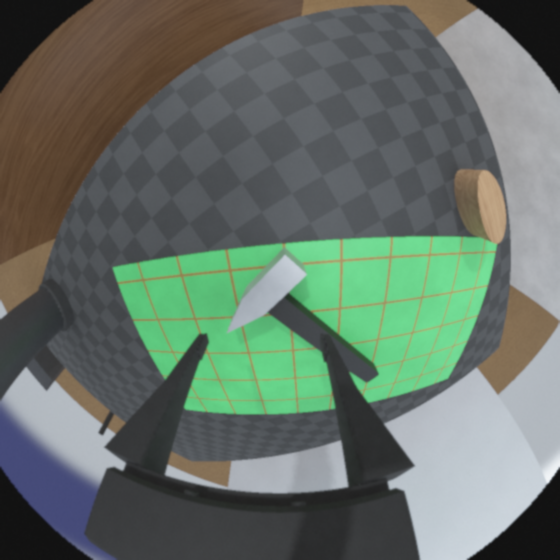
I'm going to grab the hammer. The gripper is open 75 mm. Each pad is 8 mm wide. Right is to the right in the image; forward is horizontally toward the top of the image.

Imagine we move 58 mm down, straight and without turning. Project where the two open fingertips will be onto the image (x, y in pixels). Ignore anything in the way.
(226, 296) and (309, 296)

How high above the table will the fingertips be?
8 mm

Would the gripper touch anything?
No

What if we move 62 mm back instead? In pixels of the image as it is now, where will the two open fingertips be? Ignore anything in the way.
(223, 390) and (311, 392)

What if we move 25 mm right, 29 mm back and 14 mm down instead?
(249, 355) and (342, 352)
